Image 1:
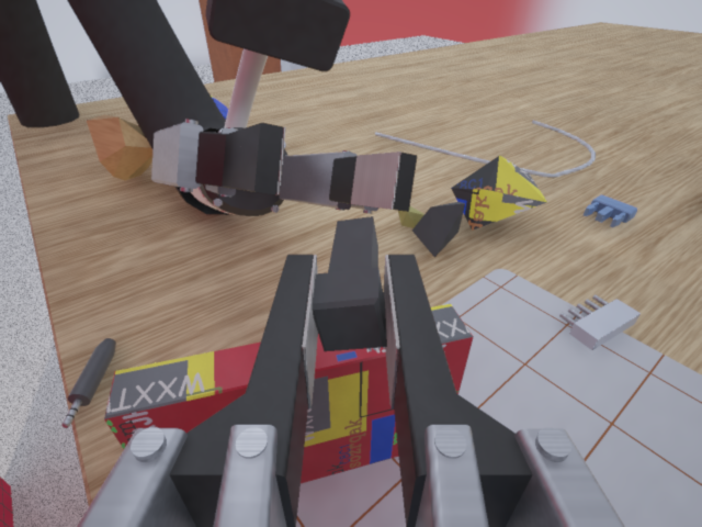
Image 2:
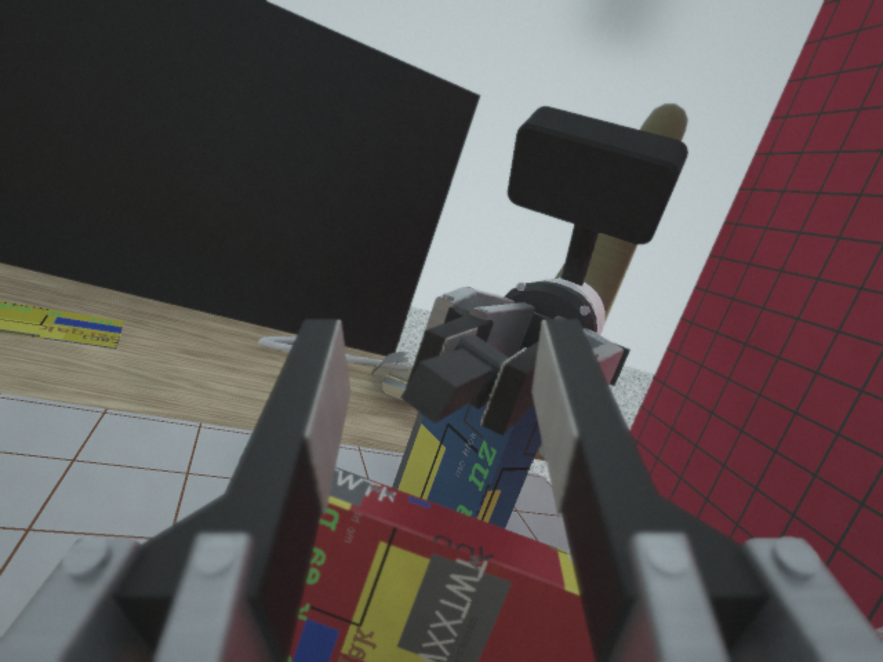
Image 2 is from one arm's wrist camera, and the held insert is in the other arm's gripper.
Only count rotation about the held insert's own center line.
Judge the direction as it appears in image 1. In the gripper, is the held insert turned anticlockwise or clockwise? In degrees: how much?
10° anticlockwise
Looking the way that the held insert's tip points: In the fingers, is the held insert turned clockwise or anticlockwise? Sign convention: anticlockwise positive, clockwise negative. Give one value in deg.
10
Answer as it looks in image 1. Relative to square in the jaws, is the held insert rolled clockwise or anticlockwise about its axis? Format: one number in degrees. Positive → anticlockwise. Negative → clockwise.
10
